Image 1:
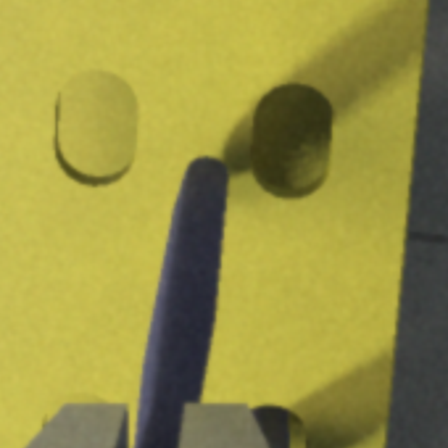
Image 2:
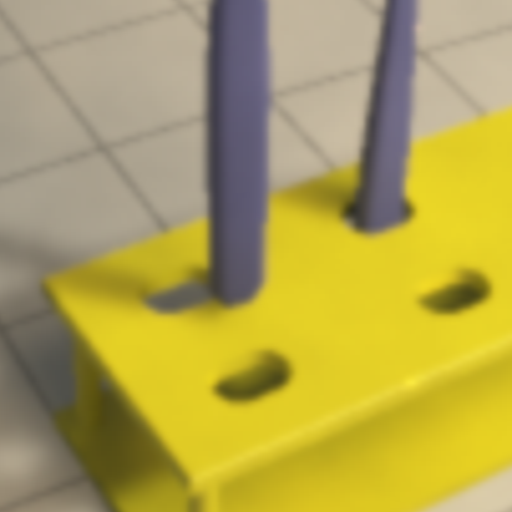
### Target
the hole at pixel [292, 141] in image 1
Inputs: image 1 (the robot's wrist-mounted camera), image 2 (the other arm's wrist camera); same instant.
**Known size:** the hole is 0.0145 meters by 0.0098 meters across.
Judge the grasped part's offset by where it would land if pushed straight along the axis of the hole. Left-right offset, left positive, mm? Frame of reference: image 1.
10.6 mm

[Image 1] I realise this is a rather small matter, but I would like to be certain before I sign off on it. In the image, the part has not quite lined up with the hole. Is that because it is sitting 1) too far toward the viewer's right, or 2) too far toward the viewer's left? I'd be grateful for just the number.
2

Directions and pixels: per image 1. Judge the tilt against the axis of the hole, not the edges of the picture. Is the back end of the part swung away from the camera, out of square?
No

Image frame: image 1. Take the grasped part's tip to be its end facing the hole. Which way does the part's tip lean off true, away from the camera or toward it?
Away

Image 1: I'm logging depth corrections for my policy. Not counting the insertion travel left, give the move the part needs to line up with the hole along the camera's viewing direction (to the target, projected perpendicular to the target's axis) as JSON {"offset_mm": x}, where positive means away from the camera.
{"offset_mm": -4.3}

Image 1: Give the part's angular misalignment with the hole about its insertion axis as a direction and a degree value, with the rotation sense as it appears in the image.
clockwise 13 deg
